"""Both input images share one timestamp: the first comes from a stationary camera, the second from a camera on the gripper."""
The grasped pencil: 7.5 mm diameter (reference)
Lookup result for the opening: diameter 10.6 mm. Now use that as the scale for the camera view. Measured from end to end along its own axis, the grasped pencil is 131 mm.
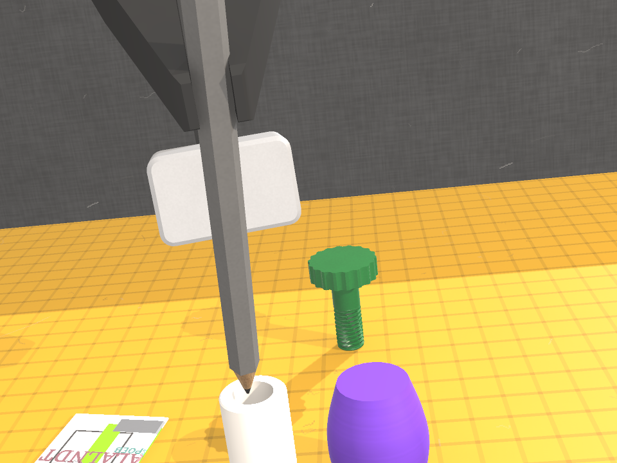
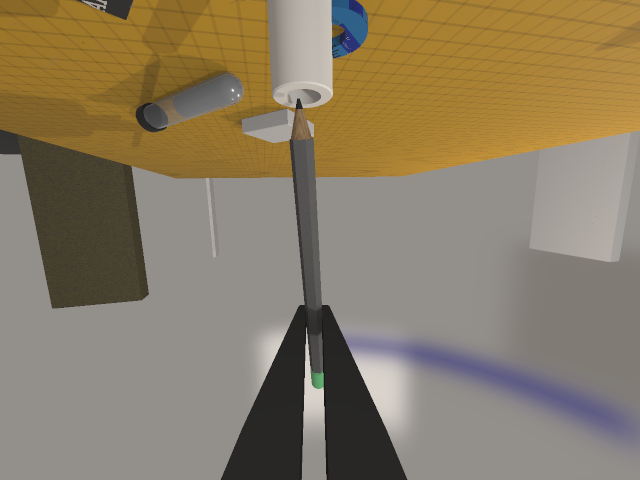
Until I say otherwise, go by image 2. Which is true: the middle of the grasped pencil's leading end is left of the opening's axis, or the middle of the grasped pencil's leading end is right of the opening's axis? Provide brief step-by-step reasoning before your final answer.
Leading end at (298, 98), opening at (302, 97)
Gap along the axis ≈ 0.3 mm
Pushed straight in, it lands at (298, 97)
Its miss has a component of 4.1 px left
Scale that way ≈ 3.54 px/mm
Offset = 4.1 / 3.54 = 1.2 mm
Answer: left

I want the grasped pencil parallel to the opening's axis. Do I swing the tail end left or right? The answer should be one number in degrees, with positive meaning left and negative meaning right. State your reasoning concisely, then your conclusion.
Leading end at (298, 98)
50 mm back along its center line: (309, 250)
If it were straight, that would be at (304, 269)
The difference has a component of 5.7 px right
At about 2.89 px/mm, that's 5.7 / 2.89 = 2.0 mm
Its tail end leans asin(2.0 / 50) = 2° that way, so its leading end points left
Answer: 2

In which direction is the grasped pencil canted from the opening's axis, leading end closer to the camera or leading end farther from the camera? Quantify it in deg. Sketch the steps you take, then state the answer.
If it were straight, the grasped pencil would be seen about 69° from end-on
It's seen about 88° from end-on
Its tail end leans 88 - 69 = 19° farther from the camera, so its leading end points closer to the camera
Answer: closer, 19°

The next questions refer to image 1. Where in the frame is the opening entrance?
(252, 392)

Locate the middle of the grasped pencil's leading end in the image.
(247, 392)

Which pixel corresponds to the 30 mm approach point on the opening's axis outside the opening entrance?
(235, 283)

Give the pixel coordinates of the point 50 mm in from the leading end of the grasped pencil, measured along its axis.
(230, 238)

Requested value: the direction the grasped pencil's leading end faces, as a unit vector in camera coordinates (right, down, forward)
[0.03, 0.78, 0.63]

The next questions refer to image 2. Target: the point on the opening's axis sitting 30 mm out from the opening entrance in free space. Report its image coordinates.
(306, 204)

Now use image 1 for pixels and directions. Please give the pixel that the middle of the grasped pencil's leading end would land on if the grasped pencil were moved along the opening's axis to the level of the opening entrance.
(248, 393)
